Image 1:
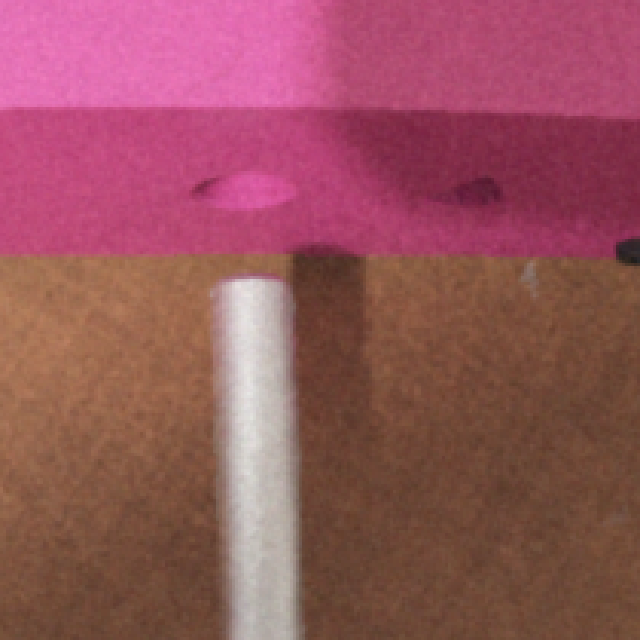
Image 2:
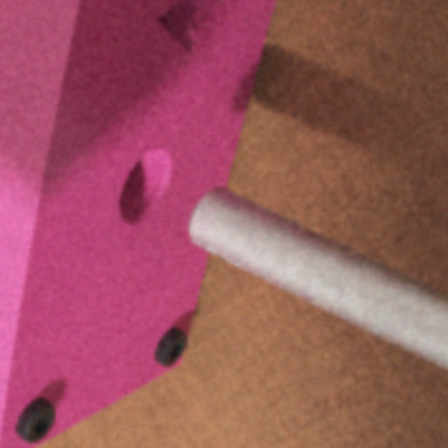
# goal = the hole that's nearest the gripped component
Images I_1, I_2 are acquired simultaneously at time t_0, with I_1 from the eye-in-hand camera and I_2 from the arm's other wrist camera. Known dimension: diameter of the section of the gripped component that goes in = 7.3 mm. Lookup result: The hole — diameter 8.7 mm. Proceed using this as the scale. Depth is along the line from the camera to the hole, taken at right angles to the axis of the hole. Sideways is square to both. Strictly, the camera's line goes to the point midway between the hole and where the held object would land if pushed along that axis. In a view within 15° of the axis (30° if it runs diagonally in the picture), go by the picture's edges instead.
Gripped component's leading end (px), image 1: [251, 280]
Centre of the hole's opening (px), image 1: [244, 192]
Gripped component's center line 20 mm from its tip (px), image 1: [258, 506]
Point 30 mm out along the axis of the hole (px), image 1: [255, 528]
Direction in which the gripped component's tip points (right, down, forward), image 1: [-0.01, -0.98, 0.18]
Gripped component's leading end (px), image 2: [203, 211]
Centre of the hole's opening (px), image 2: [145, 187]
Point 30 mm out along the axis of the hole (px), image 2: [364, 298]
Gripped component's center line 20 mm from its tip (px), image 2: [352, 286]
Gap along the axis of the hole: 8.1 mm
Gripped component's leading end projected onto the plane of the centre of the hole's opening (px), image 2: [148, 183]
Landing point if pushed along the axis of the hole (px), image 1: [247, 193]
